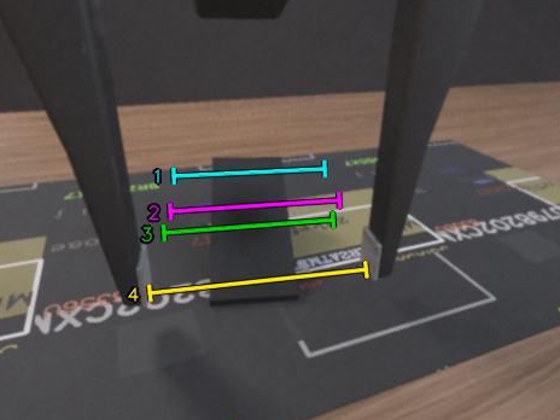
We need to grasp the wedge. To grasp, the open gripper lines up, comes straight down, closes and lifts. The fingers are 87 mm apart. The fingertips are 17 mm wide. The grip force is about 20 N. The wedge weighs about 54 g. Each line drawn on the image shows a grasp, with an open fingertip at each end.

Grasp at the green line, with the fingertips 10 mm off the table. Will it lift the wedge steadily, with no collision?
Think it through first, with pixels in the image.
Open fingertips: (163, 232) and (333, 219)
Way in: clear.
The fingers overlap it by 20 mm from their tips.
Width at the pads: 37 mm
Once gripped, the pads press on it head-on.
Weight: about 54 g
Center of mass: (250, 221), 1 mm horizontally from the middle of where it's gripped
The pads can hold that.
Answer: Yes.
